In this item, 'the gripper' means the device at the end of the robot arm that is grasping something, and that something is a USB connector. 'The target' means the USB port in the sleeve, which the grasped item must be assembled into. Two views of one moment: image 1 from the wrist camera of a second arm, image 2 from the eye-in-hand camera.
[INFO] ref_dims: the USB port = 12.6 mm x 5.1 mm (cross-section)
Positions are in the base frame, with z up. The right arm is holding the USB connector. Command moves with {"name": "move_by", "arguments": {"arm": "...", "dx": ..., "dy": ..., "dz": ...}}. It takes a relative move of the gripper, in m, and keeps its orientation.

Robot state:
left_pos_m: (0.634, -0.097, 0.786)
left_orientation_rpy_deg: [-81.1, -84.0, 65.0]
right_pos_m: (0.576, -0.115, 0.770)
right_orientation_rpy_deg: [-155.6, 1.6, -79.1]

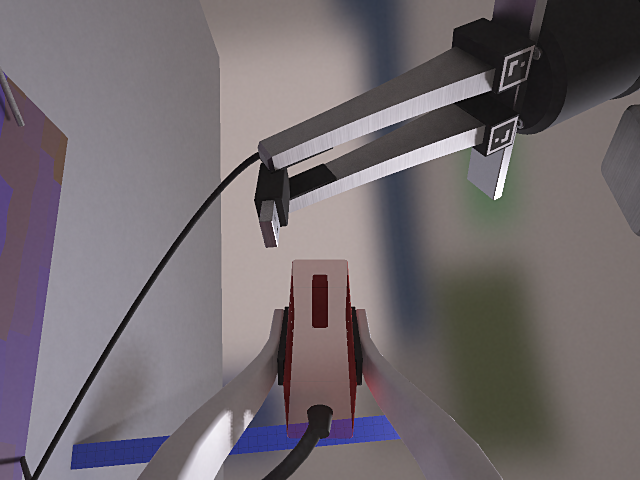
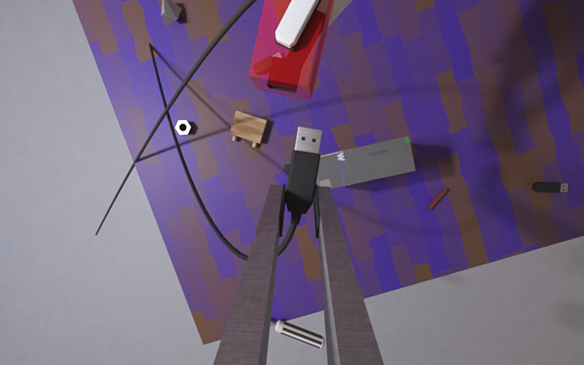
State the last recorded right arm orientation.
[-155.6, 1.6, -79.1]

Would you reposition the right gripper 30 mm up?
{"name": "move_by", "arguments": {"arm": "right", "dx": 0.000, "dy": 0.000, "dz": 0.030}}
